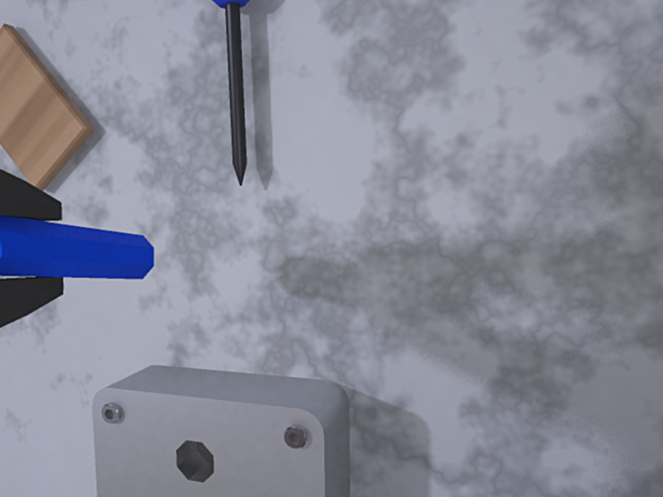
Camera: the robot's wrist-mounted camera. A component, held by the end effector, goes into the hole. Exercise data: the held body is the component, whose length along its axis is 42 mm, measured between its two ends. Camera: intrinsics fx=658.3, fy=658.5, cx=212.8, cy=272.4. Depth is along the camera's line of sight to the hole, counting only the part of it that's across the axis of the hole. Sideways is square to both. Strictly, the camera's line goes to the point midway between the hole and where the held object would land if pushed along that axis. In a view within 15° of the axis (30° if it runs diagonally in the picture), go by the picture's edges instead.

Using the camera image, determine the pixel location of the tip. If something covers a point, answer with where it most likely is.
[136, 257]
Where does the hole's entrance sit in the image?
[194, 461]
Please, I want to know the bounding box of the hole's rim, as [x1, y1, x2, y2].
[176, 440, 214, 482]
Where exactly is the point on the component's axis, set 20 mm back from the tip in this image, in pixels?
[72, 252]
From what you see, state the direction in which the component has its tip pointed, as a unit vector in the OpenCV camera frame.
[0.43, 0.02, 0.90]
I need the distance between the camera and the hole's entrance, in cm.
14.4 cm
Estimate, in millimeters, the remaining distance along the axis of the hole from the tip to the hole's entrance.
7.9 mm
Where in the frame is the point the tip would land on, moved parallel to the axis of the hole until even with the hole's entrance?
[156, 253]
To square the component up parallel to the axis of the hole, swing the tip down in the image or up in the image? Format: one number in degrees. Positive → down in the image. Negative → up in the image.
-8
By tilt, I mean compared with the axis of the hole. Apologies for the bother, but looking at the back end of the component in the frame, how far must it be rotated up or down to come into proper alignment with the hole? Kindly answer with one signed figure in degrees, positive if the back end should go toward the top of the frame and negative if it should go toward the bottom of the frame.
-8°
